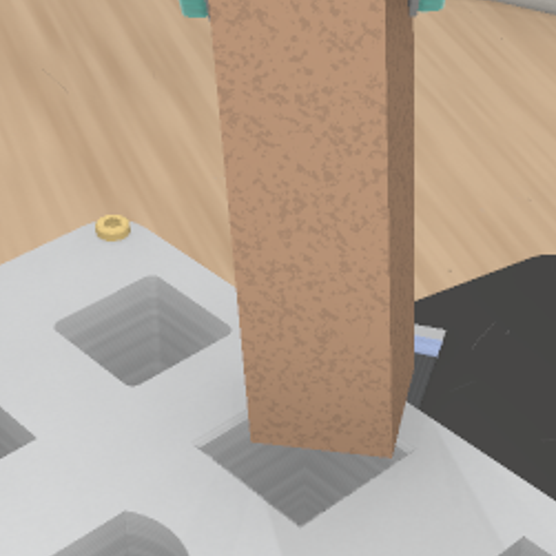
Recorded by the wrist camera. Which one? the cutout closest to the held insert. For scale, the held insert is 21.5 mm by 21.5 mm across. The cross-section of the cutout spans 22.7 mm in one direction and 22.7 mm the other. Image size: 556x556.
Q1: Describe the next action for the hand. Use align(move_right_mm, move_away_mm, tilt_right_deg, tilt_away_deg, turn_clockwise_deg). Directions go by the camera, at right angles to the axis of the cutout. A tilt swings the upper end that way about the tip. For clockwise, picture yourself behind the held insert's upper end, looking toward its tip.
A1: align(-4.7, -5.0, 3, 1, 34)

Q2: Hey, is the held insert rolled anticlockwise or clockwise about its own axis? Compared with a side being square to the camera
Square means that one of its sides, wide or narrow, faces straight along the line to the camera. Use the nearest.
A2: clockwise

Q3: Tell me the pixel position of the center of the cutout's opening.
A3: (303, 445)

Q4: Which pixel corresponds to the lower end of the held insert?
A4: (334, 402)

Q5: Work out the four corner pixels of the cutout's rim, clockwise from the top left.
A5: (199, 442), (306, 378), (408, 448), (300, 521)

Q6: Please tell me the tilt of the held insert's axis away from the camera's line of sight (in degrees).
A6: 48°

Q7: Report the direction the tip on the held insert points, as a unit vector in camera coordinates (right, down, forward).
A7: [0.05, 0.79, 0.61]

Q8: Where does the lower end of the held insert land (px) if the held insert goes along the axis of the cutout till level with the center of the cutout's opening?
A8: (334, 424)
